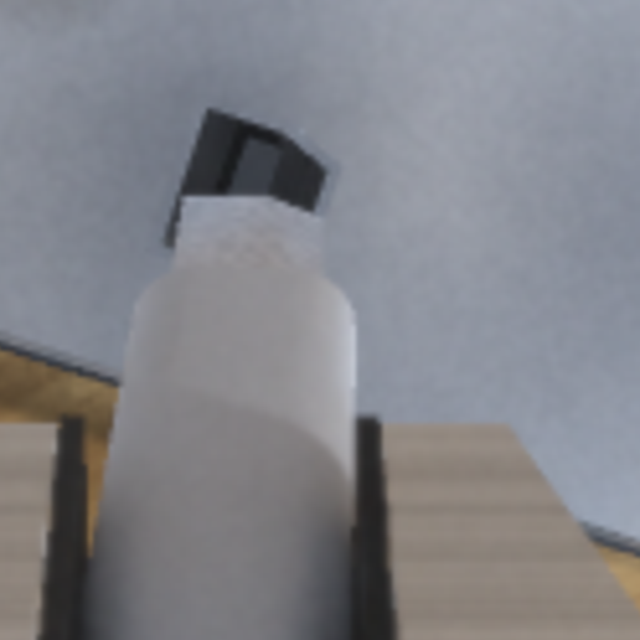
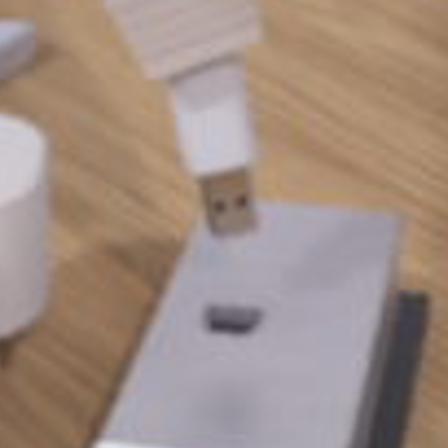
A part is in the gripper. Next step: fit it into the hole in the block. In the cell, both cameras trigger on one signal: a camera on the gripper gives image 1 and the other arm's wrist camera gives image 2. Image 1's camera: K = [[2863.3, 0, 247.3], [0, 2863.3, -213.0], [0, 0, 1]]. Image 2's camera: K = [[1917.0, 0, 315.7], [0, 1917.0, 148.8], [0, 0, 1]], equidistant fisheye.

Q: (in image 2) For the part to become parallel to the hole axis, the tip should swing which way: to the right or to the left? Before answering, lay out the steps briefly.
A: Tip at (234, 227)
20 mm back along its center line: (210, 111)
If it were straight, that would be at (236, 111)
The difference has a component of 26.1 px to the left
At about 6.53 px/mm, that's 26.1 / 6.53 = 4.0 mm
Its back end leans asin(4.0 / 20) = 12° that way, so its tip points to the right
Answer: left
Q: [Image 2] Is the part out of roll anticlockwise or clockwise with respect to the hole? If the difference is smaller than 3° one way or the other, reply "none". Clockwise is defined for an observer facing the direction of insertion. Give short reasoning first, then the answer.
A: Across its tip, its midline runs from (209, 233) to (259, 222)
Matched to the hole, that would run from (209, 229) to (258, 225)
So it's rolled about 19° anticlockwise
Answer: anticlockwise
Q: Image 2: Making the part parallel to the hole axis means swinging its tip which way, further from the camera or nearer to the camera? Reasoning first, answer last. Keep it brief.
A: If it were straight, the part would be seen about 63° from end-on
It's seen about 65° from end-on
Its back end leans 65 - 63 = 2° further from the camera, so its tip points nearer to the camera
Answer: further
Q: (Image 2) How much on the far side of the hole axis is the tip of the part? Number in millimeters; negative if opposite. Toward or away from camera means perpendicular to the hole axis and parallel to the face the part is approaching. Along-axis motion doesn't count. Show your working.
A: Image 2: tip at (234, 227), hole at (231, 320)
Image 1: tip at (253, 264), hole at (248, 197)
Let g be the gap along the axis, d the offset away from image 2's camera, and s the offset to the right in image 2
s ≈ 0.1 mm
In image 2 it looks 14.6 mm out along the axis: 0.87 g + 0.5 d = 14.6
In image 1 it looks 0.1 mm across the axis (right is positive): -0.98 d + 0.22 s = 0.1
Solving: g = 16.8 mm, d = -0.1 mm
Answer: -0.1
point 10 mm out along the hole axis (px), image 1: (250, 237)
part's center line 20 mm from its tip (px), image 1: (236, 451)
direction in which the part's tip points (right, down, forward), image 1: [0.04, -0.27, 0.96]
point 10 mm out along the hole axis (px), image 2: (232, 265)
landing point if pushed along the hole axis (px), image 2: (232, 320)
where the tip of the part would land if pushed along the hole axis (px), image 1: (249, 195)
